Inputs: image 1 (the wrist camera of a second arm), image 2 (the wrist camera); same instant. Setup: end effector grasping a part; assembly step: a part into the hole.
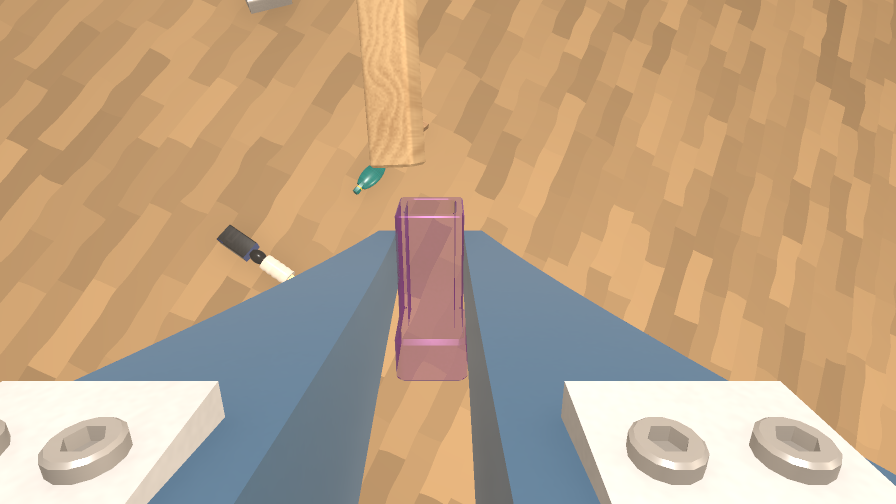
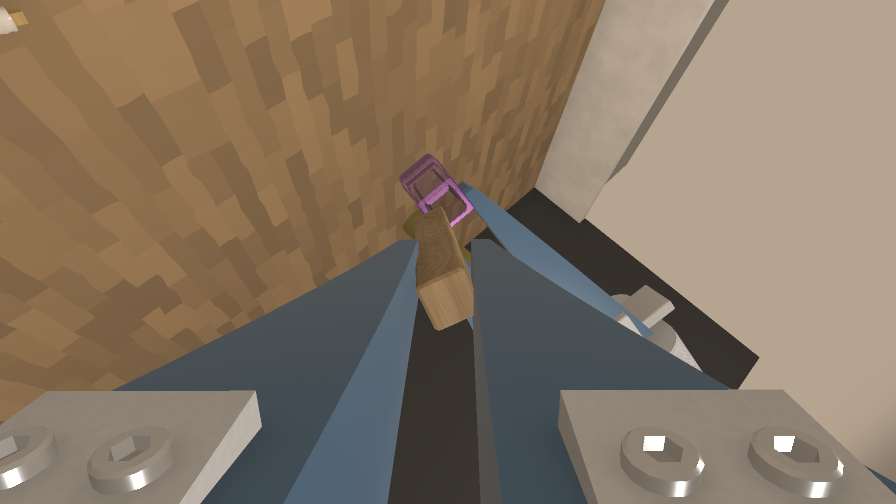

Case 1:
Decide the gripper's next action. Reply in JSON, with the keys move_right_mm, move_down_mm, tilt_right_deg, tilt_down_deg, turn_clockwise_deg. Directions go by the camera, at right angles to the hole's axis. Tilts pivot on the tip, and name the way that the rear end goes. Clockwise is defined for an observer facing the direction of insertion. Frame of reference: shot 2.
{"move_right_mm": 6.6, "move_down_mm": -4.1, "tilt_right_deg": 8, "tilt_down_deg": 6, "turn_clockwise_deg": -14}
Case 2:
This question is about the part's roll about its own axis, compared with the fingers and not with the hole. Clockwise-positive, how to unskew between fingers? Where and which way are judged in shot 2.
+23°
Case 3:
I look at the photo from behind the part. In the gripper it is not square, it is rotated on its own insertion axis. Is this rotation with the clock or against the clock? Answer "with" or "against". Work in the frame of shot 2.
against
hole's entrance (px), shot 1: (430, 205)
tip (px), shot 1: (398, 166)
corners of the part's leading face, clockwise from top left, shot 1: (372, 168), (387, 165), (423, 164), (411, 166)
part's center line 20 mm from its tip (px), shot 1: (392, 81)
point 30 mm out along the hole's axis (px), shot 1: (428, 81)
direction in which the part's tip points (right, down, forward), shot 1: [0.05, 0.97, 0.23]
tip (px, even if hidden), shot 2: (434, 225)
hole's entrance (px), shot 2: (446, 206)
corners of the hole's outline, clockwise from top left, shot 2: (423, 204), (449, 183), (468, 207), (443, 228)
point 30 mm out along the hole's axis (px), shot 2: (464, 229)
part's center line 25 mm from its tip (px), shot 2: (437, 241)
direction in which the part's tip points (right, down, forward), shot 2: [-0.07, -0.26, 0.96]
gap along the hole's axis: 10.0 mm
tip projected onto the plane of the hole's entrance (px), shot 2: (429, 217)
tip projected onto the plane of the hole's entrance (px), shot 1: (400, 204)
